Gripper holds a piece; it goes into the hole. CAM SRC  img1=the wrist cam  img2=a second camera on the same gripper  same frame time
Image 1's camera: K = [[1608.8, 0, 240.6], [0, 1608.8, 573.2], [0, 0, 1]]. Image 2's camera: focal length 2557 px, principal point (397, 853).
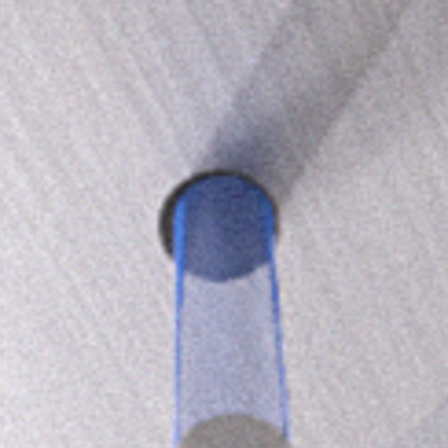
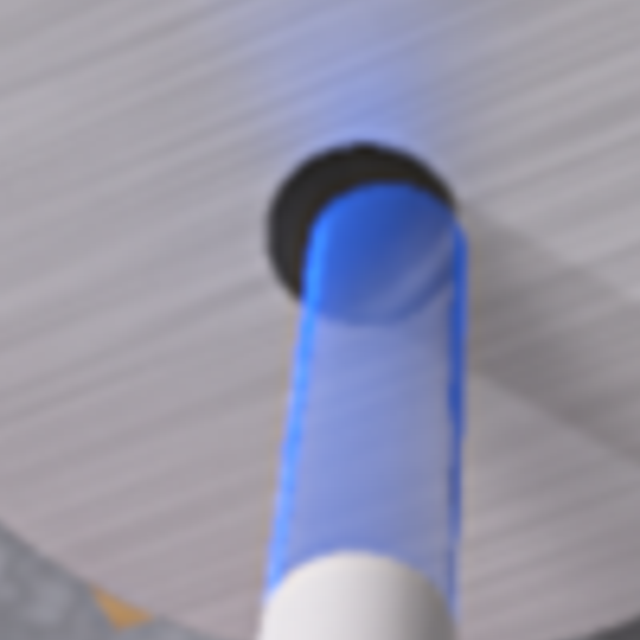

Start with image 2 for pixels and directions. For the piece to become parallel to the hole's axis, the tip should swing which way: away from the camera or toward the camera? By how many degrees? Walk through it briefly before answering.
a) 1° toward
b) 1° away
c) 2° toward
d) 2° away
Tip at (390, 250)
30 mm back along its center line: (371, 479)
If it were straight, that would be at (388, 467)
The difference has a component of 11.7 px away from the camera
At about 13.98 px/mm, that's 11.7 / 13.98 = 0.8 mm
Its tail end leans asin(0.8 / 30) = 2° that way, so its tip points toward the camera
Final answer: d
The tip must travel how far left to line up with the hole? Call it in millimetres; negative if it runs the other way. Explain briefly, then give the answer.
Tip at (390, 250), hole at (364, 236)
Gap along the axis ≈ 1.0 mm
Pushed straight in, it lands at (390, 244)
Its miss has a component of 26.2 px right
Scale that way ≈ 14.01 px/mm
Offset = 26.2 / 14.01 = 1.9 mm
Final answer: 1.9
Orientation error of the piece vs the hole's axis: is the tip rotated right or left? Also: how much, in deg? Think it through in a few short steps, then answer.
Tip at (390, 250)
30 mm back along its center line: (371, 479)
If it were straight, that would be at (388, 467)
The difference has a component of 16.1 px left
At about 16.09 px/mm, that's 16.1 / 16.09 = 1.0 mm
Its tail end leans asin(1.0 / 30) = 2° that way, so its tip points right
Final answer: Right, 2°
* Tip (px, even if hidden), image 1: (223, 216)
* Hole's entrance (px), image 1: (219, 227)
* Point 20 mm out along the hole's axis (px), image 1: (217, 315)
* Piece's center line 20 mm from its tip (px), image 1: (227, 309)
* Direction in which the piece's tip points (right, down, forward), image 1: [-0.03, -0.66, 0.75]
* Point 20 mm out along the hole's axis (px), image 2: (360, 373)
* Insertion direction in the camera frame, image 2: [0.00, -0.63, 0.78]
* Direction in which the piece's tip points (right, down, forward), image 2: [0.04, -0.65, 0.76]
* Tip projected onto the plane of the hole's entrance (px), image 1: (223, 212)
